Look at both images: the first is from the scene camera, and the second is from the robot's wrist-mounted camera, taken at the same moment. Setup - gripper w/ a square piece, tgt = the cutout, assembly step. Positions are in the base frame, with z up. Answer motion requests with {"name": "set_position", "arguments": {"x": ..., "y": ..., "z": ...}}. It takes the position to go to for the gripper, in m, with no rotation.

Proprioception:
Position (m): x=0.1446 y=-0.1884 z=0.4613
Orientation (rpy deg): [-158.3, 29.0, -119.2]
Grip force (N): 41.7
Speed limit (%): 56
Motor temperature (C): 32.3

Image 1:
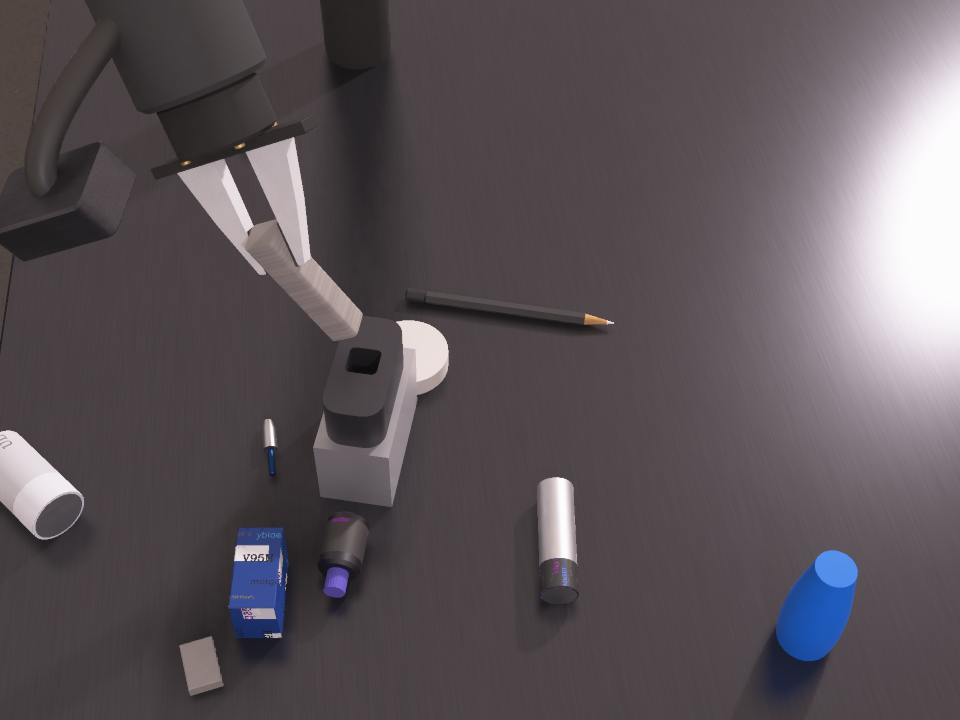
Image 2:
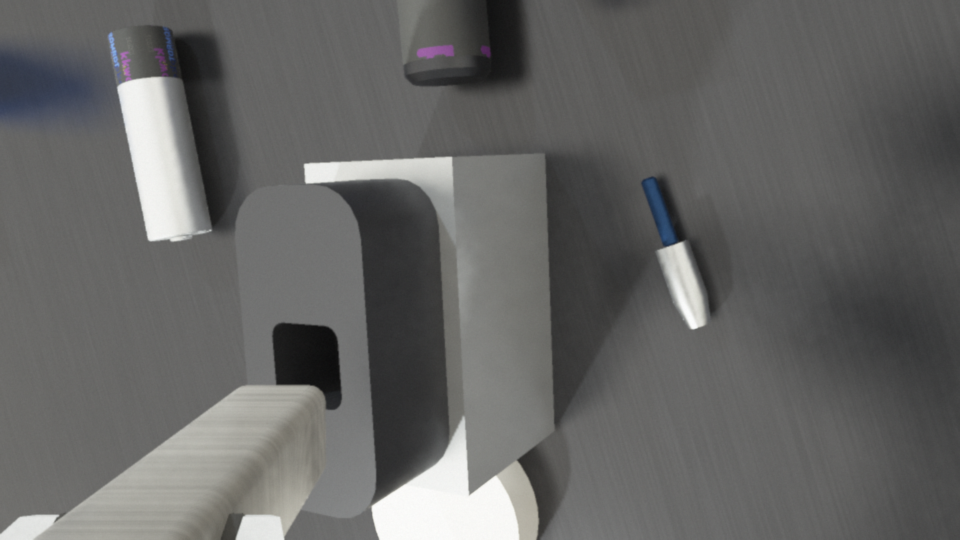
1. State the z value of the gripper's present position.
0.4613

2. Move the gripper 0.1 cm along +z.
{"name": "set_position", "arguments": {"x": 0.1446, "y": -0.1884, "z": 0.4623}}

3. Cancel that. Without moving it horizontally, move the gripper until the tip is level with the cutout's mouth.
{"name": "set_position", "arguments": {"x": 0.1446, "y": -0.1884, "z": 0.4421}}

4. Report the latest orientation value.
[-158.3, 29.0, -119.2]
